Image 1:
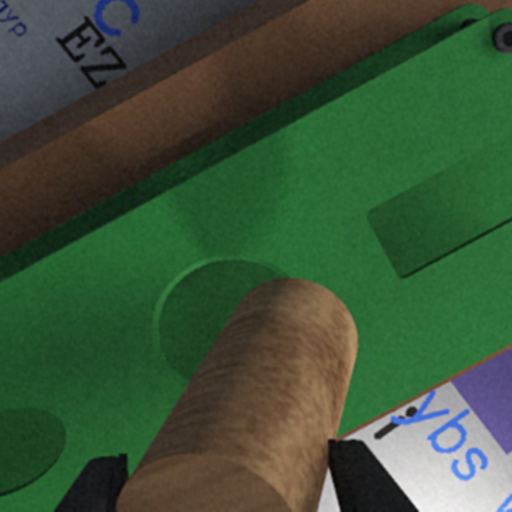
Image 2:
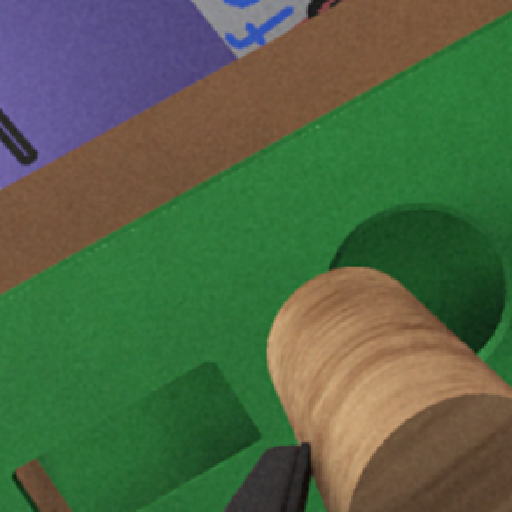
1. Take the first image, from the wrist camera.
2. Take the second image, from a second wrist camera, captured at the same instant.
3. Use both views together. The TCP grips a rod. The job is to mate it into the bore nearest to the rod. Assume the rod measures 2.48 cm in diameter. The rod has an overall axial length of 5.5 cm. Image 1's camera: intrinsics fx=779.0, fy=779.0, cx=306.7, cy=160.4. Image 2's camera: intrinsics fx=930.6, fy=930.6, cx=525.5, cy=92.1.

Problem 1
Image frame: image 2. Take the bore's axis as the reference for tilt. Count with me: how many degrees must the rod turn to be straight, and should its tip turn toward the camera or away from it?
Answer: 3 degrees, toward the camera.
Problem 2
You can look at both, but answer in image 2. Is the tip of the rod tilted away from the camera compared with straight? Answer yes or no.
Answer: yes
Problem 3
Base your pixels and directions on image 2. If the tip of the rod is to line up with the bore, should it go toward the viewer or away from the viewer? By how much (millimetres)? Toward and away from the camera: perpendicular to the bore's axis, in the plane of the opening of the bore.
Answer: Toward, 5.0 mm
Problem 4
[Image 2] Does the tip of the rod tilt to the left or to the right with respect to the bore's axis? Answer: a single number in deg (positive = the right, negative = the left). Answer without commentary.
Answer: -17
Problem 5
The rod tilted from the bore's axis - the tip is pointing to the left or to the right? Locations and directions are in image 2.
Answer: Left
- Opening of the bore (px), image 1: (232, 329)
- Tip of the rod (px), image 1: (293, 337)
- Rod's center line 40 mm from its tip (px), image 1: (238, 466)
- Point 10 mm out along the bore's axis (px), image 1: (233, 352)
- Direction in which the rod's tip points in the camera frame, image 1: [0.18, -0.25, 0.95]
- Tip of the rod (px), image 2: (347, 344)
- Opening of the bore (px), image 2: (420, 295)
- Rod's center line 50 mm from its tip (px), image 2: (448, 488)
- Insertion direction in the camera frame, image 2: [-0.11, -0.09, 0.99]
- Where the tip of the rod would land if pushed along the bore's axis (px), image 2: (353, 318)
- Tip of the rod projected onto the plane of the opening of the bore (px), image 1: (287, 311)
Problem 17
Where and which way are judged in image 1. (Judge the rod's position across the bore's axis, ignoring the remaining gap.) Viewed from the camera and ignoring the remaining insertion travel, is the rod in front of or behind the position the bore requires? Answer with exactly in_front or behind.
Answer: in_front
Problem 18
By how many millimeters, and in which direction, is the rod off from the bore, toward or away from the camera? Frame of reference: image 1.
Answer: 2.2 mm toward the camera
